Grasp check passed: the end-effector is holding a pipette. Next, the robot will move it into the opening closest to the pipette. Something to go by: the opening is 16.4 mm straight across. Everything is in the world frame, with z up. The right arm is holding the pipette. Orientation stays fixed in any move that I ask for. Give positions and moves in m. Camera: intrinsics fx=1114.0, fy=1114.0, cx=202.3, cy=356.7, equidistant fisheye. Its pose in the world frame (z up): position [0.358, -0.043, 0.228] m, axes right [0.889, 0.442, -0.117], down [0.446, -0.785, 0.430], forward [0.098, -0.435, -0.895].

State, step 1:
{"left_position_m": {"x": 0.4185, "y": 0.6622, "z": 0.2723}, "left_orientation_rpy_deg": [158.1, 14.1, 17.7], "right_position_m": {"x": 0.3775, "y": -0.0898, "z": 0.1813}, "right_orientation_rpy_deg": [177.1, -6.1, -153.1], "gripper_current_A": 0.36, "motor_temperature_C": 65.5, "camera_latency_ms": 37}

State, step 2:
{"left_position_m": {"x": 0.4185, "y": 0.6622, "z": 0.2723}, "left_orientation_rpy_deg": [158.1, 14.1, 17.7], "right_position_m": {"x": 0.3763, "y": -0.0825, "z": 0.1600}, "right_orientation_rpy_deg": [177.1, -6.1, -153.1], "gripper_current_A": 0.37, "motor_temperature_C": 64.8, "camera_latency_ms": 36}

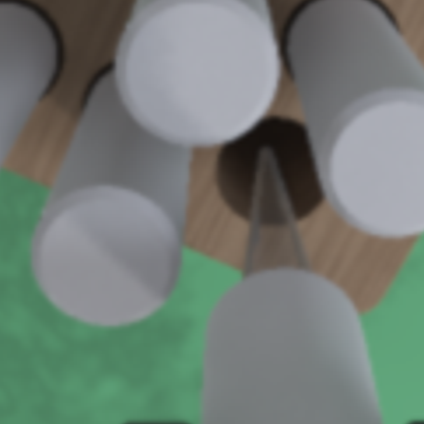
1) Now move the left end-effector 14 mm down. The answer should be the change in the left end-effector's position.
{"x": 0.0000, "y": 0.0000, "z": -0.0140}
